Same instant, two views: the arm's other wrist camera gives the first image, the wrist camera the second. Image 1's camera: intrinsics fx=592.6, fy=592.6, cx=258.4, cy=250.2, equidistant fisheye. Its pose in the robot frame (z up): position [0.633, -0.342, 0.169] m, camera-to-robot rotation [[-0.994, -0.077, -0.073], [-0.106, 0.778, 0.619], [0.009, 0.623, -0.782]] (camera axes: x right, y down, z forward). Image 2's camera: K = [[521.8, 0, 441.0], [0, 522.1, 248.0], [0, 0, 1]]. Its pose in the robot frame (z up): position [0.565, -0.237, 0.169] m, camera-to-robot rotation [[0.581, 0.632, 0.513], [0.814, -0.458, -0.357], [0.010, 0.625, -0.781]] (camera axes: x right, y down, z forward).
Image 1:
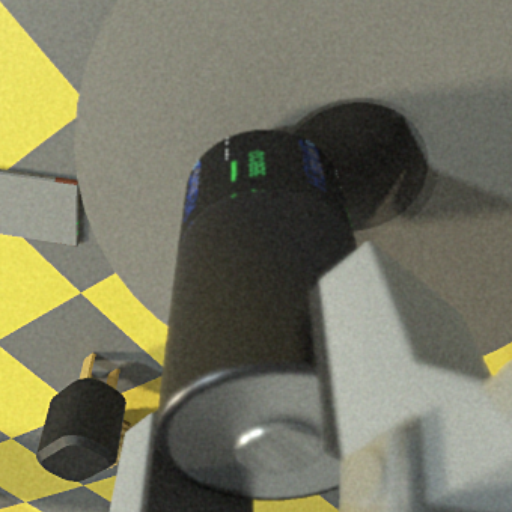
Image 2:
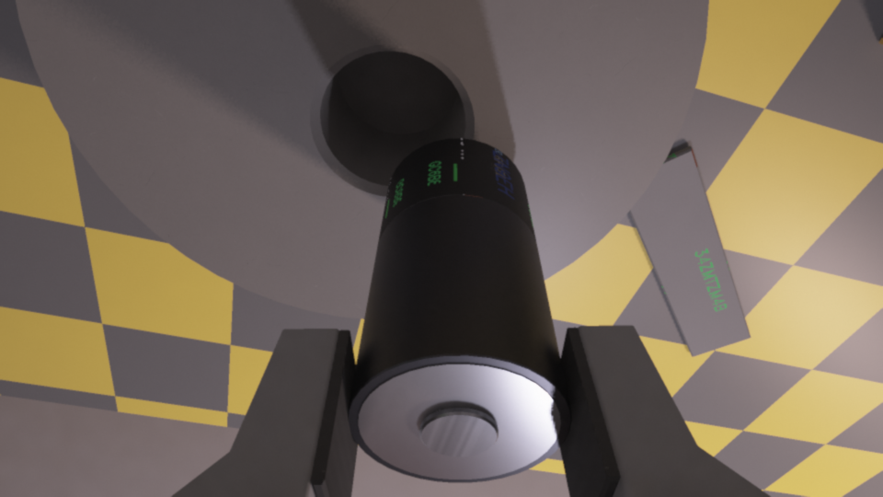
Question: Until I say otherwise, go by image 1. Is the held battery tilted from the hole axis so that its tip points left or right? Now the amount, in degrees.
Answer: 1 deg left
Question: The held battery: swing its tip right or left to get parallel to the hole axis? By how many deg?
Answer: 1 deg right
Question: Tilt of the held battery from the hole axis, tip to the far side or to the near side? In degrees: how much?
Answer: 1 deg to the far side
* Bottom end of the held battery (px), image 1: (263, 198)
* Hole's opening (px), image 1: (356, 175)
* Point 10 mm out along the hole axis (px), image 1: (363, 200)
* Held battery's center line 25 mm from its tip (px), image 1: (268, 274)
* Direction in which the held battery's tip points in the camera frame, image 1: [-0.03, -0.61, 0.79]
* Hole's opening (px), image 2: (392, 128)
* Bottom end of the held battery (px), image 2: (456, 200)
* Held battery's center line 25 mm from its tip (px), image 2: (457, 269)
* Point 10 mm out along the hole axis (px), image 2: (390, 148)
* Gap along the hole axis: 7.7 mm
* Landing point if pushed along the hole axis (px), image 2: (455, 183)
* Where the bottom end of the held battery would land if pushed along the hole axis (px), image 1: (263, 179)
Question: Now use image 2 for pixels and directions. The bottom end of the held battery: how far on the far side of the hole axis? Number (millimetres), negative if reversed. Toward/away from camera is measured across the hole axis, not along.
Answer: +14.3
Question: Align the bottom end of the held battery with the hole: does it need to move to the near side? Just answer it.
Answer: Yes
